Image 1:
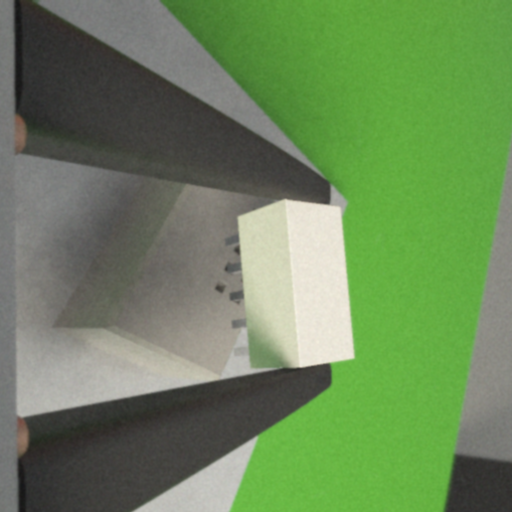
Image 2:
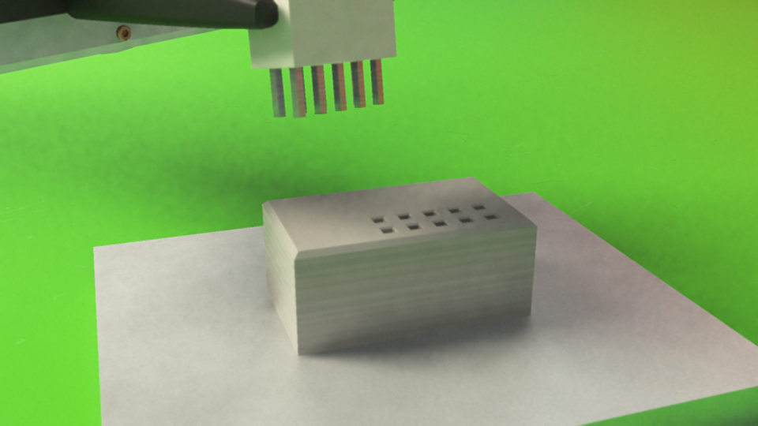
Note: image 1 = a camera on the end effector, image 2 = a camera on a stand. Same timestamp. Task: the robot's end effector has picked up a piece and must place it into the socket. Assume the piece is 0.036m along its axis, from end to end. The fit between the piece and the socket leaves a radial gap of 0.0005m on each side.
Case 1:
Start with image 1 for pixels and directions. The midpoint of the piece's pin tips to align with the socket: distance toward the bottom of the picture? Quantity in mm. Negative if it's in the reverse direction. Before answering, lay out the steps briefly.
Leading end at (246, 296), socket at (247, 255)
Gap along the axis ≈ 30.7 mm
Pushed straight in, it lands at (181, 298)
Its miss has a component of 39.0 px toward the bottom of the picture
Scale that way ≈ 2.86 px/mm
Offset = 39.0 / 2.86 = 13.6 mm
So: -13.6
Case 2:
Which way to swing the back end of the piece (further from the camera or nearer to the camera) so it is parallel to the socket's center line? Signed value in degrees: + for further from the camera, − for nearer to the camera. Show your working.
If it were straight, the piece would be seen about 40° from end-on
It's seen about 30° from end-on
Its back end leans 40 - 30 = 10° nearer to the camera, so its leading end points further from the camera
So: +10
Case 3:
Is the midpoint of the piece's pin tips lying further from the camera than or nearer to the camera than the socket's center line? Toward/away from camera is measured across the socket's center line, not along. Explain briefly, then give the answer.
Image 1: leading end at (246, 296), socket at (247, 255)
Image 2: leading end at (331, 110), socket at (435, 217)
Let g be the gap along the axis, d the offset away from image 1's camera, and s the offset downward in image 1
s ≈ 13.6 mm
In image 1 it looks -1.9 mm out along the axis: 0.64 g + 0.76 d - 0.04 s = -1.9
In image 2 it looks 29.8 mm out along the axis: 0.93 g - 0.21 d - 0.32 s = 29.8
Solving: g = 30.5 mm, d = -27.5 mm
So: nearer
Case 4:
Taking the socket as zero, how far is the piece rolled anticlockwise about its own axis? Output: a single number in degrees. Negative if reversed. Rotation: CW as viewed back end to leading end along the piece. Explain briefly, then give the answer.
Across its leading end, its midline runs from (241, 239) to (250, 354)
Matched to the socket, that would run from (268, 248) to (221, 349)
So it's rolled about 30° anticlockwise
So: +30
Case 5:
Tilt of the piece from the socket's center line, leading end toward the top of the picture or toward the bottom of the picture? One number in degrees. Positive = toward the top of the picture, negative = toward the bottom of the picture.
-5
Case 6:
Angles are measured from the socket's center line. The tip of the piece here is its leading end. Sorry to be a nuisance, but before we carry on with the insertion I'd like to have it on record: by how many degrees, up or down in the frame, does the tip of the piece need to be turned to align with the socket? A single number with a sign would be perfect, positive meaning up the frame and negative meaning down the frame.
+5°
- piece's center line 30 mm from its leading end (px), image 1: (307, 284)
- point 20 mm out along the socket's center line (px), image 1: (286, 251)
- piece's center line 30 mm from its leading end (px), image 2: (322, 2)
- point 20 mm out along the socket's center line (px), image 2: (437, 152)
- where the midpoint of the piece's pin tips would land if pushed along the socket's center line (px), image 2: (333, 210)
